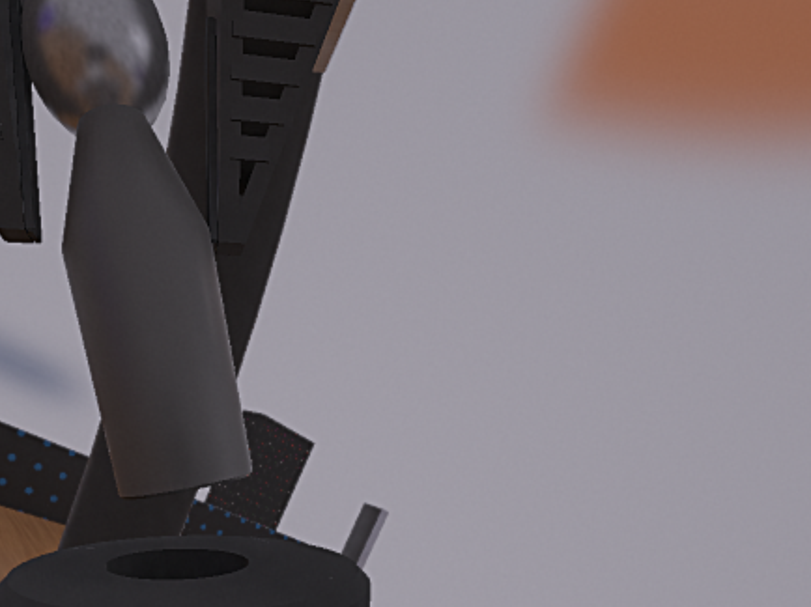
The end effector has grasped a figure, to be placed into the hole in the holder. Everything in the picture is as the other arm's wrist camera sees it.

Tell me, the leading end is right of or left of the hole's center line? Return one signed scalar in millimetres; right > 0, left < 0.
1.8
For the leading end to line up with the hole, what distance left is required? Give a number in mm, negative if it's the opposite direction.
1.8
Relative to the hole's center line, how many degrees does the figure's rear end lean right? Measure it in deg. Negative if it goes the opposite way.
-10
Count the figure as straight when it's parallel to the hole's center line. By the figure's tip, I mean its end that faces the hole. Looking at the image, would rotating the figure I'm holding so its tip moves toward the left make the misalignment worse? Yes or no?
No
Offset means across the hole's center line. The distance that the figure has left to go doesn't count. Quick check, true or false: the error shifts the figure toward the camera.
False
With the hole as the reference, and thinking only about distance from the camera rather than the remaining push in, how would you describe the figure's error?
Further from the camera than the target
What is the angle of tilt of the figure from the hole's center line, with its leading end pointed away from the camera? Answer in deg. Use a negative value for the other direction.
1
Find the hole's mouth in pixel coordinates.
(178, 562)
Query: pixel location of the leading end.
(187, 485)
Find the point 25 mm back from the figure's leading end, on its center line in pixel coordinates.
(153, 324)
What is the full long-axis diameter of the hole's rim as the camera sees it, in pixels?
144
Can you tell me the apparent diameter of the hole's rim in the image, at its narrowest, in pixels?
31
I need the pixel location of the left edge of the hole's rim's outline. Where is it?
(104, 564)
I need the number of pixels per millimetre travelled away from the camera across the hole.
1.3
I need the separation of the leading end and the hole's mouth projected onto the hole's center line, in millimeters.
11.9
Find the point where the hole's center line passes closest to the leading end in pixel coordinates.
(176, 487)
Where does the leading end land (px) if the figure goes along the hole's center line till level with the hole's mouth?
(188, 556)
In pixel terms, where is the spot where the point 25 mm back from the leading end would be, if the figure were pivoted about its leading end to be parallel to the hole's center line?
(183, 322)
